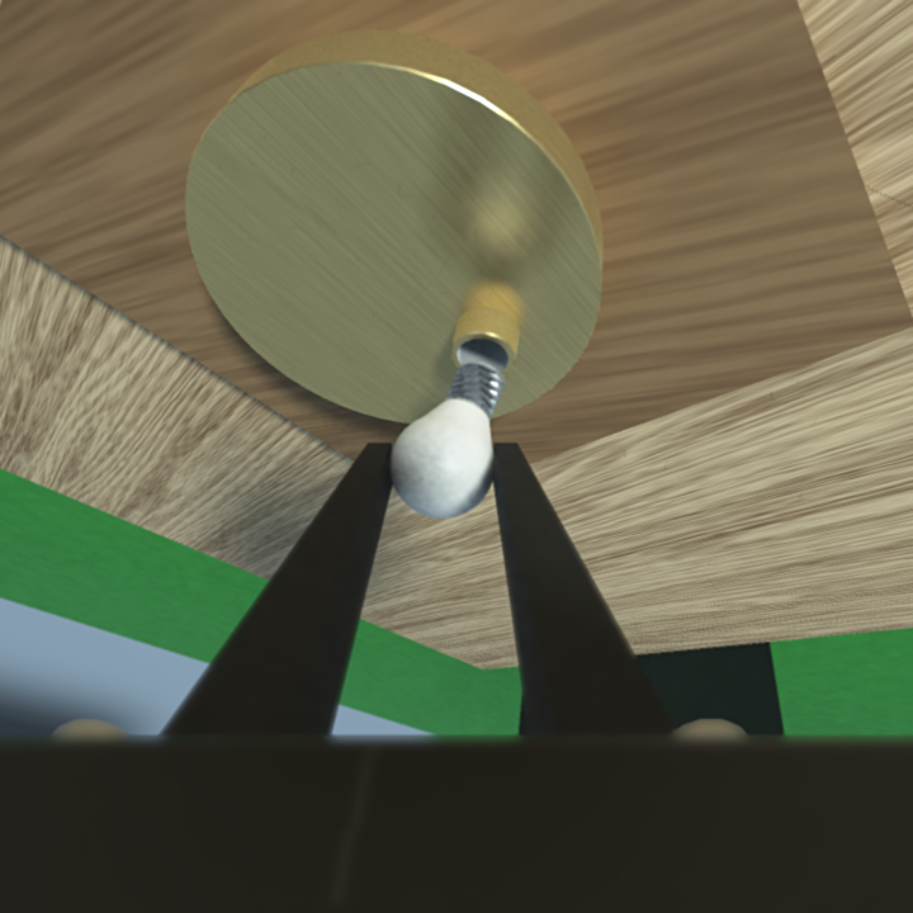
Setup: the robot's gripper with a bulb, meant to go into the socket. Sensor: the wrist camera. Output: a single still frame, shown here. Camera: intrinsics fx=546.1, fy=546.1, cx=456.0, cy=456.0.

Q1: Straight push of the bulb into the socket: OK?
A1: Not yet. Tilt the bulb's rear end 11.1 degrees to the right and 9.0 degrees nearer to the camera, pivoting on its leading end. Move the bulb 1 mm to the left and 3 mm further from the camera. Then slide it straight in.
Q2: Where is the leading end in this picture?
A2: (482, 375)
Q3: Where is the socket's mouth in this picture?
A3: (482, 357)
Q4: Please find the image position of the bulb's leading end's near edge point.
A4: (484, 361)
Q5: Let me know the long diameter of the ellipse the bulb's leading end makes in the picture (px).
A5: 47 px
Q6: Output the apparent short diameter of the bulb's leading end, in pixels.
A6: 26 px
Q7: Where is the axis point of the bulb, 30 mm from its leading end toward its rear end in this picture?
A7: (436, 480)
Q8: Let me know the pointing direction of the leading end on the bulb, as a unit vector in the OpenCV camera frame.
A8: [0.36, -0.84, 0.41]
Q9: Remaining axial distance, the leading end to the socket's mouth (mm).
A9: 9 mm
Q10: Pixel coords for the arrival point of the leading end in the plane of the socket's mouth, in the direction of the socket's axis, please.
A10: (487, 350)
